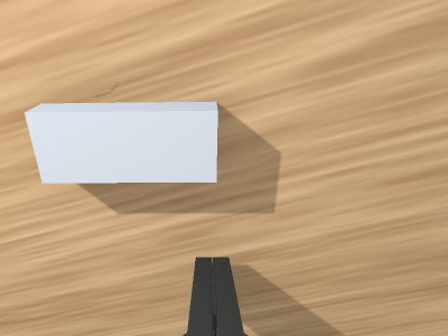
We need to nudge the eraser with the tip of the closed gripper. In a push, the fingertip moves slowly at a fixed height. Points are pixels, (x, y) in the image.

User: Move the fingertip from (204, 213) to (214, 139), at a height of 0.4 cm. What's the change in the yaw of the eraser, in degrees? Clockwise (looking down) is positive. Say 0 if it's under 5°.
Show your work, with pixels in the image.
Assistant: In the image, it goes mostly up.
The center of mass is at (128, 142).
The push's line passes right of the center of mass.
Pushing up, right of the center of mass, turns it counterclockwise.
Answer: -32
